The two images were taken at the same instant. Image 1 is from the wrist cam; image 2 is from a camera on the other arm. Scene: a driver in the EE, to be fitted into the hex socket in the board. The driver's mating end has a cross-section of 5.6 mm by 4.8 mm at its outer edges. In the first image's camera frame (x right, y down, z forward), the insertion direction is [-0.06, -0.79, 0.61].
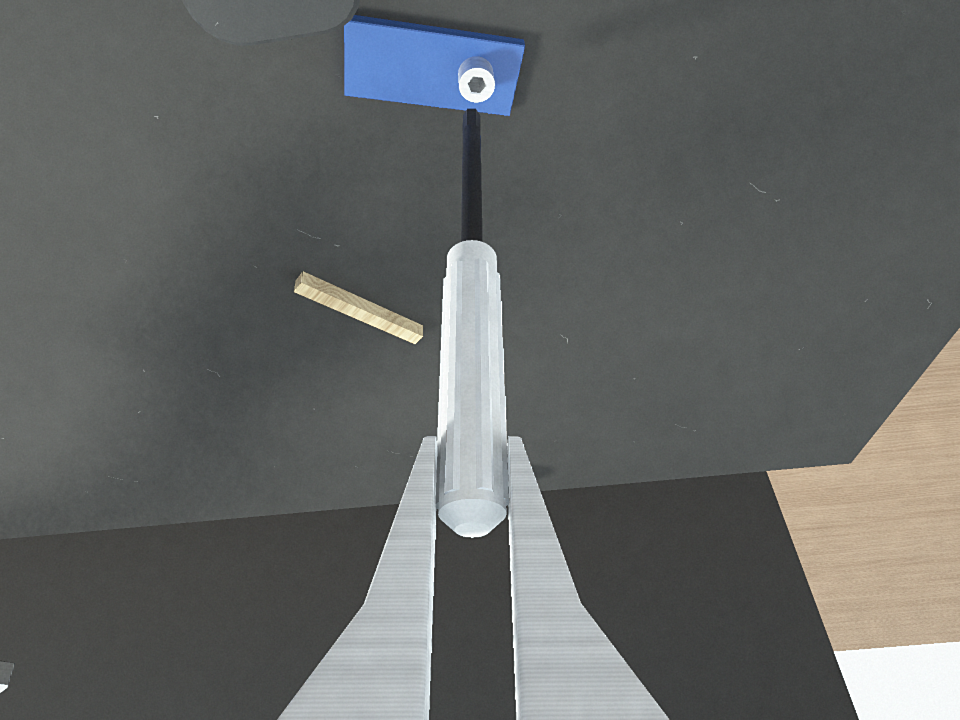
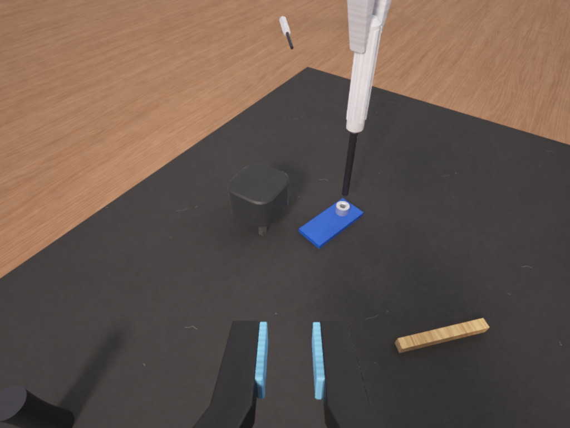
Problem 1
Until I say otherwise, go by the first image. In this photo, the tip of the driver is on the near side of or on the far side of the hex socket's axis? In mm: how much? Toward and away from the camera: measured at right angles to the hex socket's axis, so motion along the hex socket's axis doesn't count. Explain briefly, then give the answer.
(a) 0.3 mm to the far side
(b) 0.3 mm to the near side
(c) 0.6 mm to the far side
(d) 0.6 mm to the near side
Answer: The first image: tip at [471, 115], hex socket at [476, 85]
The second image: tip at [344, 194], hex socket at [342, 205]
Let g be the gap along the axis, d the offset away from the first image's camera, and s the offset to the right in the first image
s ≈ -2.6 mm
In the first image it looks 8.4 mm out along the axis: 0.48 g + 0.88 d + 0.01 s = 8.4
In the second image it looks 9.8 mm out along the axis: 0.71 g - 0.23 d + 0.66 s = 9.8
Solving: g = 16.4 mm, d = 0.6 mm
Answer: c
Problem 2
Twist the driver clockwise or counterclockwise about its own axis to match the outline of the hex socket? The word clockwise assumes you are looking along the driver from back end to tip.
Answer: clockwise
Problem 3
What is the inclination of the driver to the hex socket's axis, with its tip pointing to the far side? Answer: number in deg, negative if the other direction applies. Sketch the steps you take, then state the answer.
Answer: Tip at [471, 115]
50 mm back along its center line: [471, 214]
If it were straight, that would be at [480, 217]
The difference has a component of 3.4 px to the near side
At about 2.95 px/mm, that's 3.4 / 2.95 = 1.2 mm
Its back end leans asin(1.2 / 50) = 1° that way, so its tip points to the far side
Answer: 1
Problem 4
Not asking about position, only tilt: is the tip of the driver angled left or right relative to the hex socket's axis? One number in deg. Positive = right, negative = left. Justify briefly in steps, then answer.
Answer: Tip at [471, 115]
50 mm back along its center line: [471, 214]
If it were straight, that would be at [480, 217]
The difference has a component of 8.3 px left
At about 3.72 px/mm, that's 8.3 / 3.72 = 2.2 mm
Its back end leans asin(2.2 / 50) = 3° that way, so its tip points right
Answer: 3
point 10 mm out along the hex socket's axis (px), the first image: [478, 101]
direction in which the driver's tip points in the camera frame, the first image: [-0.01, -0.78, 0.63]
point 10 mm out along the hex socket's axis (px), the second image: [344, 197]
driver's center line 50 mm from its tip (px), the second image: [351, 147]
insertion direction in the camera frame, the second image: [-0.02, 0.68, 0.74]
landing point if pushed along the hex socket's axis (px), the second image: [342, 207]
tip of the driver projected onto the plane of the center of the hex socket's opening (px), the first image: [469, 88]
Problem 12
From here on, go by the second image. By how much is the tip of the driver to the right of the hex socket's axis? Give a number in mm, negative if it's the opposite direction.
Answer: -0.2
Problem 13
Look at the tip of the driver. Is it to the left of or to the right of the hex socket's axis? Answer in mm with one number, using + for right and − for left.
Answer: -0.2
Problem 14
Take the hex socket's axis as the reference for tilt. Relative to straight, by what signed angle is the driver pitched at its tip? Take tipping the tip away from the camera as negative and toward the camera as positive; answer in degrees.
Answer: -2°
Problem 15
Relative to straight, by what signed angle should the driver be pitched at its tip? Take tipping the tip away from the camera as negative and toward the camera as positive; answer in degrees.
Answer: +2°
